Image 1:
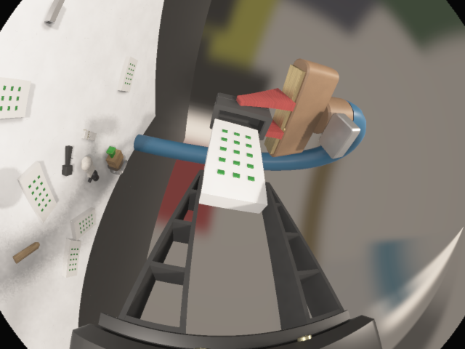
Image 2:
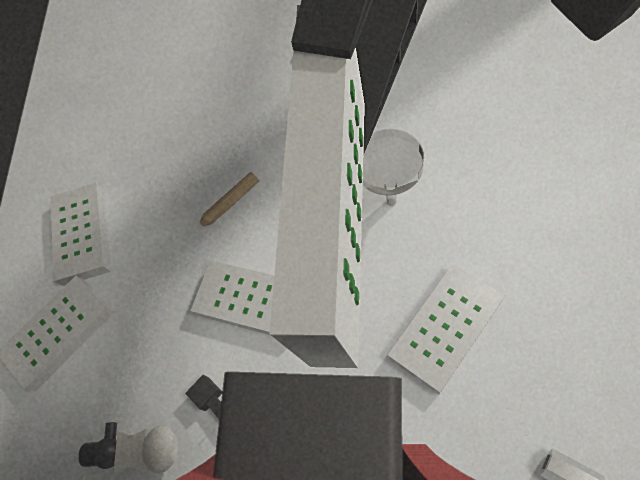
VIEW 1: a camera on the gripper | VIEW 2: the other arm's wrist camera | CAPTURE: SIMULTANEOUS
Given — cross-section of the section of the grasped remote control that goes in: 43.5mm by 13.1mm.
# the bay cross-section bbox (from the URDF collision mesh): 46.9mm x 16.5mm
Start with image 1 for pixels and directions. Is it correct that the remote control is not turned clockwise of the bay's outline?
No
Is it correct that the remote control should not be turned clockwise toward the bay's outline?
Yes
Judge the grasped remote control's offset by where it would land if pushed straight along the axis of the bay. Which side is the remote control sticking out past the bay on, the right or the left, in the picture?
left
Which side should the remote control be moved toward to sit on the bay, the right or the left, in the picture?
right
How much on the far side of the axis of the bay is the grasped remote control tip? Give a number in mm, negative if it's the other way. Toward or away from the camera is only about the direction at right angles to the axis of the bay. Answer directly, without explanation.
2
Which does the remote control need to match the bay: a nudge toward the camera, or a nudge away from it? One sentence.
It needs a nudge toward the camera.
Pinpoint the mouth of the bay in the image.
(240, 123)
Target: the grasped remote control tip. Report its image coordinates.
(234, 129)
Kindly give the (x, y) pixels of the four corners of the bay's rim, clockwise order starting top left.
(220, 111), (264, 122), (259, 134), (216, 124)
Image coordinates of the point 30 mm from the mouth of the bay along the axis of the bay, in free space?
(241, 141)
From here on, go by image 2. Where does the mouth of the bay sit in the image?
(330, 392)
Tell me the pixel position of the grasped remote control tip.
(320, 353)
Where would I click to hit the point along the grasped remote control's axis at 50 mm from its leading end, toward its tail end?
(329, 164)
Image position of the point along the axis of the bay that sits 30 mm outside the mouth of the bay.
(335, 262)
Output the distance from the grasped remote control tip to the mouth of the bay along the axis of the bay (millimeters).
9 mm
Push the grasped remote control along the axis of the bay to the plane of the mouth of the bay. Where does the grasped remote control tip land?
(318, 394)
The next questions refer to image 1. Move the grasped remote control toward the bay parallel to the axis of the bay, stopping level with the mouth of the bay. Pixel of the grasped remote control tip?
(234, 124)
